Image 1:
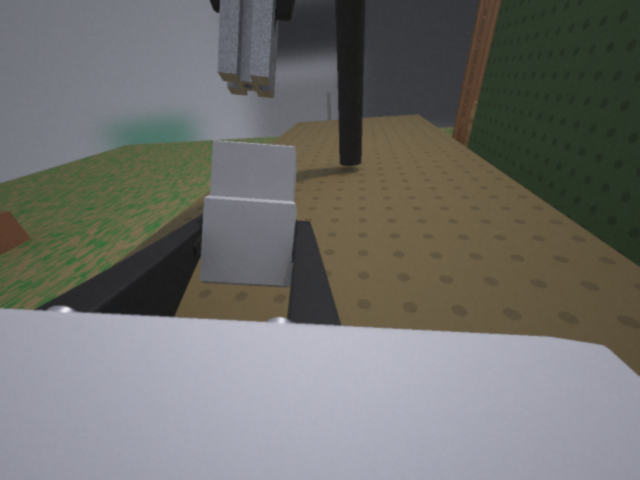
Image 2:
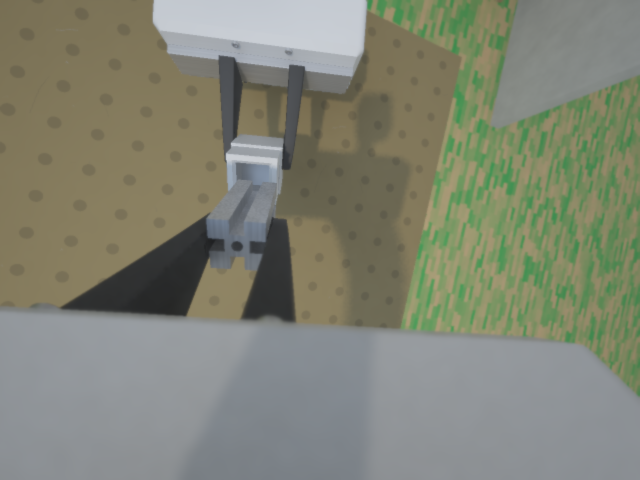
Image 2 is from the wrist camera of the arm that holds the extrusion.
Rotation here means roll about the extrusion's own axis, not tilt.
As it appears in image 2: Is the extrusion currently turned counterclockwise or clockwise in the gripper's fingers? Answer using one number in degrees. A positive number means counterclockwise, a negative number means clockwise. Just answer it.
0.1
